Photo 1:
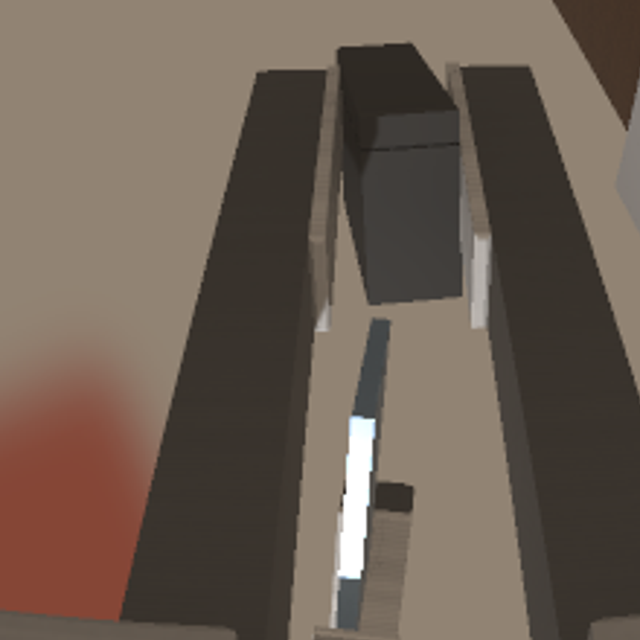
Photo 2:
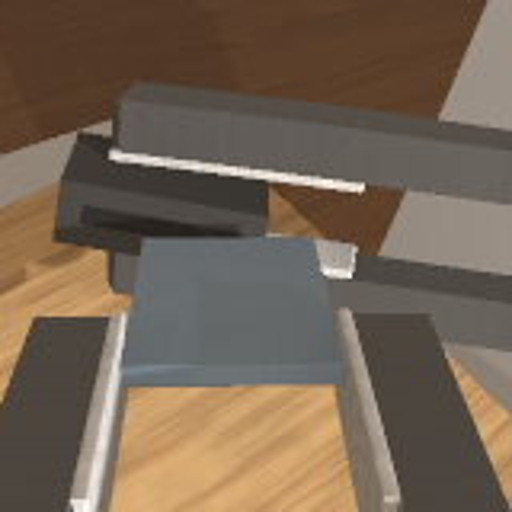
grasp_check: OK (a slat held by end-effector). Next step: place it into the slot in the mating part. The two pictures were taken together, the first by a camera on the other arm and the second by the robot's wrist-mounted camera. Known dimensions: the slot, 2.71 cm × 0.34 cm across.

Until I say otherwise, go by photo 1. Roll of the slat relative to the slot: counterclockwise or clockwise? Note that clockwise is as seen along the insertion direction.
Counterclockwise

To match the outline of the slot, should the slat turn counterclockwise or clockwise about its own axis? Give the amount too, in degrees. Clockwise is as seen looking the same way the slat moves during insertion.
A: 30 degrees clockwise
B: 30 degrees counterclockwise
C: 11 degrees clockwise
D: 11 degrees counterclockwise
C

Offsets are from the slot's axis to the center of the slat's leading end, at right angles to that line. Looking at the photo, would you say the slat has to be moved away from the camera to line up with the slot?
Yes

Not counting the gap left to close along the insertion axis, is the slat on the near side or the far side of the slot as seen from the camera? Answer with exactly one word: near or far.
near

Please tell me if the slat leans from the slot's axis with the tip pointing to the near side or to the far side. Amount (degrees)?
1 degree to the far side

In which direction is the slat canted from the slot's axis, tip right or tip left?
Right

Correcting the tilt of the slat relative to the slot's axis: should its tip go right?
No

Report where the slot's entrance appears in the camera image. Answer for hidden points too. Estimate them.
[396, 244]

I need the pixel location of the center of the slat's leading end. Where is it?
[373, 363]

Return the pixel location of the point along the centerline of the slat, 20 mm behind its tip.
[362, 484]

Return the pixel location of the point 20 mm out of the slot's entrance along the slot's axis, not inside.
[400, 370]

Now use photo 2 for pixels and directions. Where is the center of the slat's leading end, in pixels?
[228, 245]

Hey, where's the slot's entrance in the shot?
[159, 229]

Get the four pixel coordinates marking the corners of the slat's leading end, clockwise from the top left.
[143, 238], [313, 236], [313, 253], [143, 255]

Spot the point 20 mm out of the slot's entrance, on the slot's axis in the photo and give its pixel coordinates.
[150, 285]

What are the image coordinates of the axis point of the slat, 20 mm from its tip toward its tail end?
[229, 293]

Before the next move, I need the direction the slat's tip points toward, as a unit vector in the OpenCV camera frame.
[0.03, -0.38, 0.92]

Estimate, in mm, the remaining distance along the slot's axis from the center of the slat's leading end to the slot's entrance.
12.0 mm

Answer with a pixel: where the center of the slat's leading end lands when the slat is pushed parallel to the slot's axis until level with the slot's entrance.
[229, 214]

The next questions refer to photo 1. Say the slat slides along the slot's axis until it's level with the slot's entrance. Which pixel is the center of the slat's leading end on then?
[369, 281]

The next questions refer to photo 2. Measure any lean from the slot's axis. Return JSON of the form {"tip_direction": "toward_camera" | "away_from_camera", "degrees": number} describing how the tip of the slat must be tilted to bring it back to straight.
{"tip_direction": "toward_camera", "degrees": 6}

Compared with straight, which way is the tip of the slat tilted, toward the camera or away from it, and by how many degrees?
Away from the camera, 6°
